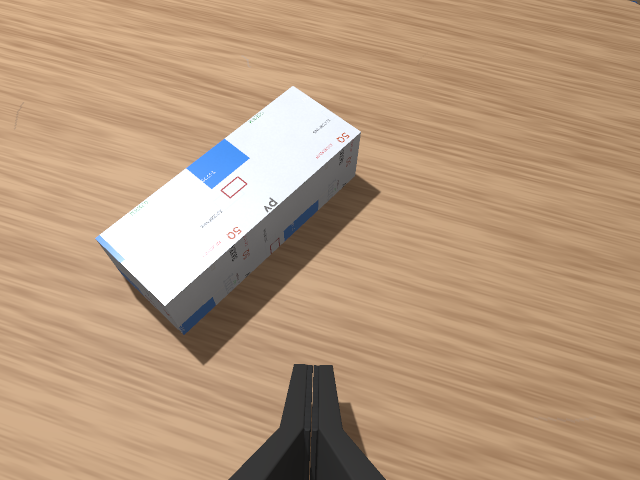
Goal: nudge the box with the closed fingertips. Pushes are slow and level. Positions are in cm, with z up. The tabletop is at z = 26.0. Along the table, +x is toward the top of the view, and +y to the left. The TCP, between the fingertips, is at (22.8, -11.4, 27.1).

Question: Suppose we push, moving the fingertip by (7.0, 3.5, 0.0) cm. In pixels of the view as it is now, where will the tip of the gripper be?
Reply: (220, 201)

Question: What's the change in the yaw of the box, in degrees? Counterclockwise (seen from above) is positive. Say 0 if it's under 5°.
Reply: -29

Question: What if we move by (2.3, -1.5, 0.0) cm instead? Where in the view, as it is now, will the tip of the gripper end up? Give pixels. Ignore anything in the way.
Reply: (358, 320)

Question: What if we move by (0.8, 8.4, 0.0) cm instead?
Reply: (47, 364)

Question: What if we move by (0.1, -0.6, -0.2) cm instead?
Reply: (330, 390)

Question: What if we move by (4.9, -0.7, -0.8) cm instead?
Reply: (330, 262)

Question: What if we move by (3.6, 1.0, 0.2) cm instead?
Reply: (285, 283)
